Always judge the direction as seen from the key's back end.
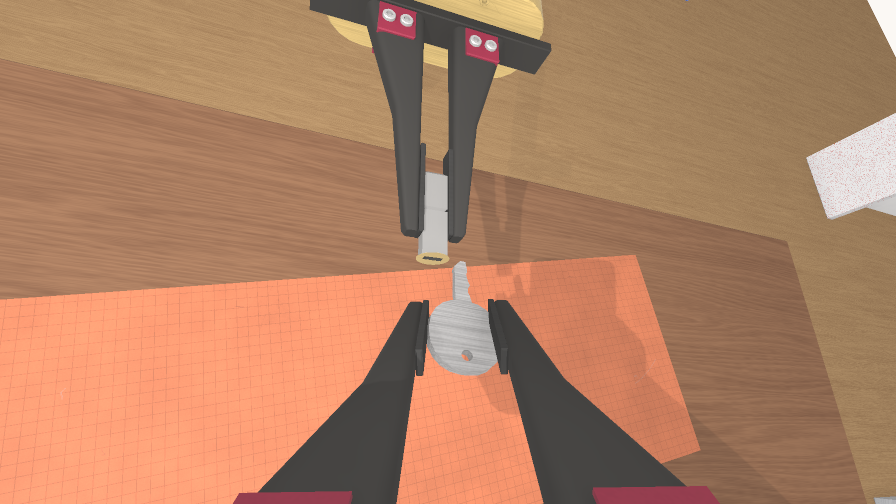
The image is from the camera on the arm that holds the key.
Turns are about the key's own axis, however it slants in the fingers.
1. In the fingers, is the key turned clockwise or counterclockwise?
Clockwise
